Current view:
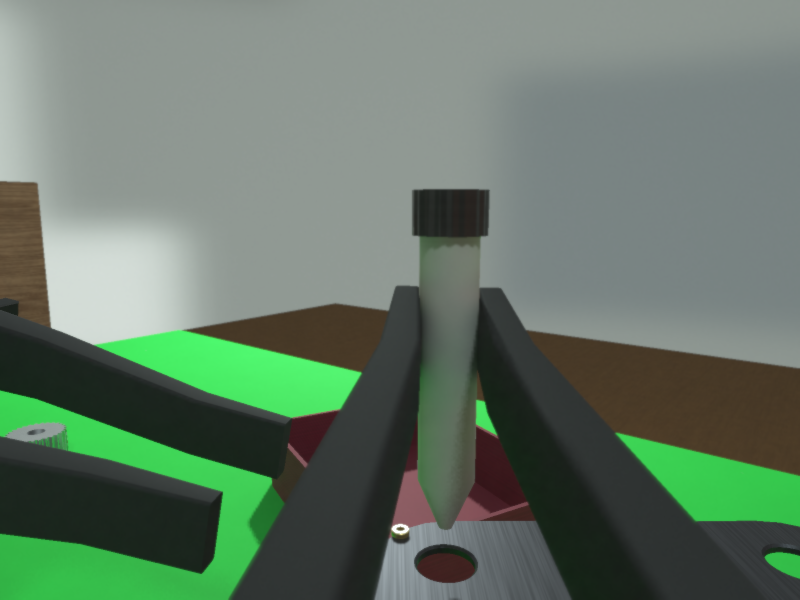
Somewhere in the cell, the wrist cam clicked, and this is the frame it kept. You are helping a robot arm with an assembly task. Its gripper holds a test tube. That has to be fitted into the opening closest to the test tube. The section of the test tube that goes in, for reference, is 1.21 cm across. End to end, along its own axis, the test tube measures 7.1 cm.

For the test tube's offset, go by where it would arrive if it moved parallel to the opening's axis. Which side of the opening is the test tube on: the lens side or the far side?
the far side

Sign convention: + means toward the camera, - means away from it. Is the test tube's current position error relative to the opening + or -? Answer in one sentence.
The error is -.

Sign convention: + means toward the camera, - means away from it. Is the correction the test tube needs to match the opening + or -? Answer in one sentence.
The correction is +.
